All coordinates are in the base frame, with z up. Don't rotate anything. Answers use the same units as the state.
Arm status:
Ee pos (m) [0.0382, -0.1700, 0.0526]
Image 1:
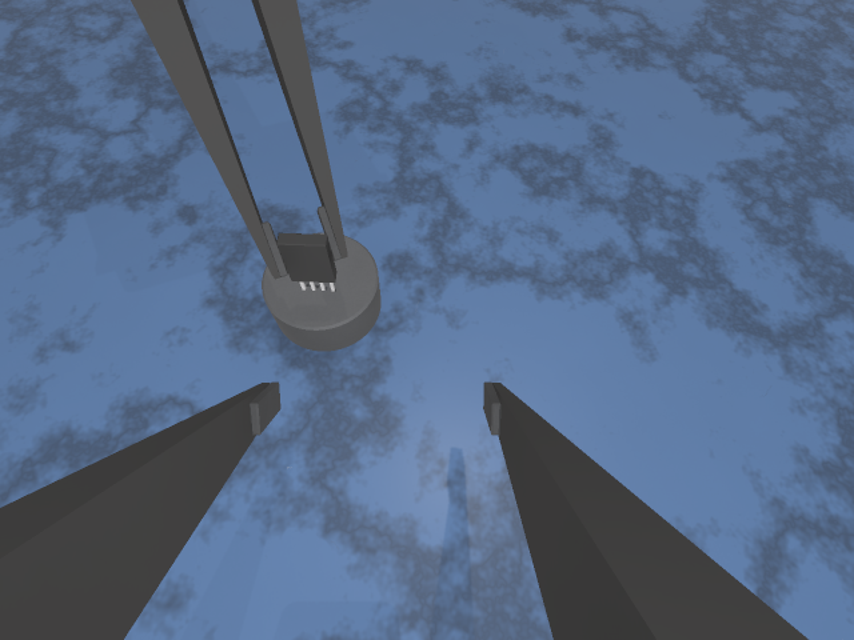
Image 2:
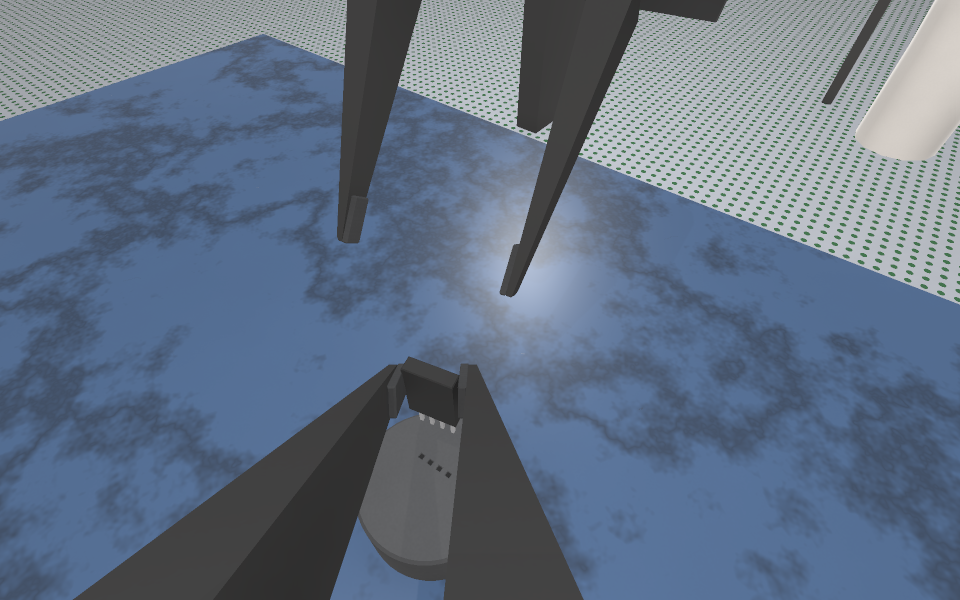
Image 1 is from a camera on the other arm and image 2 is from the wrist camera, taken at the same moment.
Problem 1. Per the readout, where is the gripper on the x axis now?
0.0382
